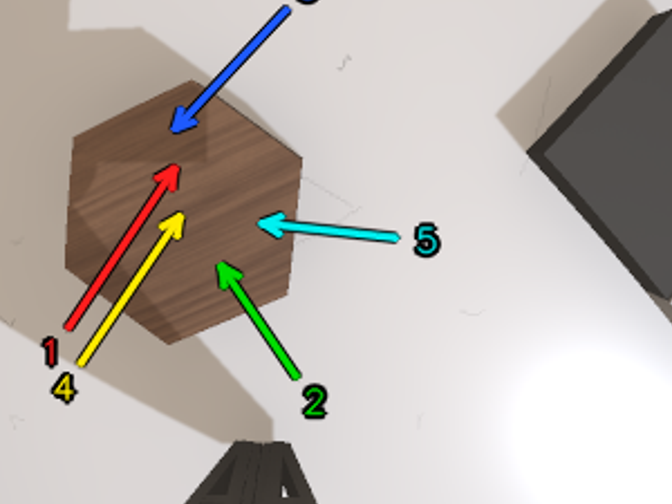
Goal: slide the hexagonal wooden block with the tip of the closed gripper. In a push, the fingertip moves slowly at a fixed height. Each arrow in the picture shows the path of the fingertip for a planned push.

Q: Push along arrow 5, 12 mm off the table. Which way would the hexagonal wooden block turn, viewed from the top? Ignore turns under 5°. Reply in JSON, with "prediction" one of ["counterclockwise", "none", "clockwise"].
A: {"prediction": "none"}
